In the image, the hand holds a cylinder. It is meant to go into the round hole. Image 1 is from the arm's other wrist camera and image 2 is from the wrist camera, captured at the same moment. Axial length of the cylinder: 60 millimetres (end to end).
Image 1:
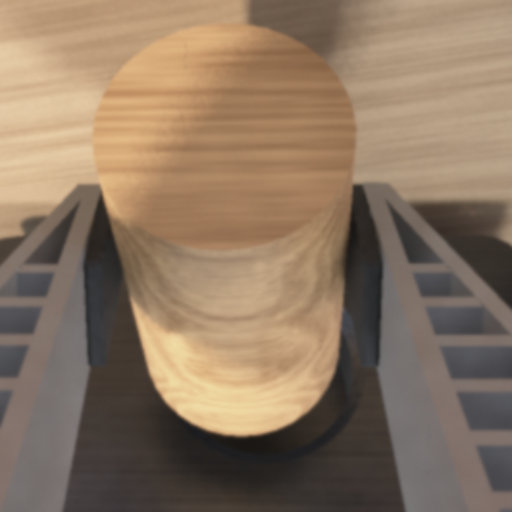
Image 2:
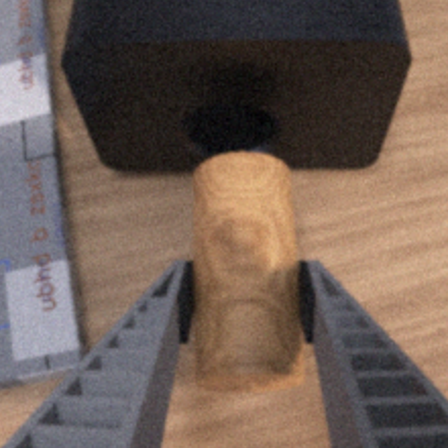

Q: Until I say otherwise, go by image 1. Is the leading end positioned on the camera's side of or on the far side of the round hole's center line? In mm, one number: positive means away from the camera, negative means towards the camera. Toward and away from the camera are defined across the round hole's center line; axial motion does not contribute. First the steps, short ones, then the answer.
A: Image 1: leading end at (241, 341), round hole at (263, 363)
Image 2: leading end at (241, 177), round hole at (229, 133)
Let g be the gap along the axis, d the offset away from image 1's camera, and s the offset to the right in image 1
s ≈ -3.4 mm
In image 1 it looks 2.9 mm out along the axis: 0.36 g + 0.93 d + 0.02 s = 2.9
In image 2 it looks 12.7 mm out along the axis: 0.84 g + 0.55 d - 0.01 s = 12.7
Solving: g = 17.4 mm, d = -3.5 mm
Final answer: -3.5
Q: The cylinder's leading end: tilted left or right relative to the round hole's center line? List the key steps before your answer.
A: Leading end at (241, 341)
50 mm back along its center line: (227, 175)
If it were straight, that would be at (243, 174)
The difference has a component of 16.0 px left
At about 8.87 px/mm, that's 16.0 / 8.87 = 1.8 mm
Its tail end leans asin(1.8 / 50) = 2° that way, so its leading end points right
Final answer: right
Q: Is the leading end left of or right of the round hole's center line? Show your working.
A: Leading end at (241, 341), round hole at (263, 363)
Gap along the axis ≈ 17.4 mm
Pushed straight in, it lands at (241, 383)
Its miss has a component of 21.6 px left
Scale that way ≈ 6.34 px/mm
Offset = 21.6 / 6.34 = 3.4 mm
Final answer: left
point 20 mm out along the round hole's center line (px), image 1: (265, 313)
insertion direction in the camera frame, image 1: [0.04, 0.48, 0.88]
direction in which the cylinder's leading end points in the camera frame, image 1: [0.08, 0.48, 0.87]
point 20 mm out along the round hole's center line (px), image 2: (229, 191)
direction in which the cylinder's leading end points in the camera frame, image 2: [-0.02, -0.93, 0.37]
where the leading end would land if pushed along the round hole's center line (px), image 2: (241, 127)
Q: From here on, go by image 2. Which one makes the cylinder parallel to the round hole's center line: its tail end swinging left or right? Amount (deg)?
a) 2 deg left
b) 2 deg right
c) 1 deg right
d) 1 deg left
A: a
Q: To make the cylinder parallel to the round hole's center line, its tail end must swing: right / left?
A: left
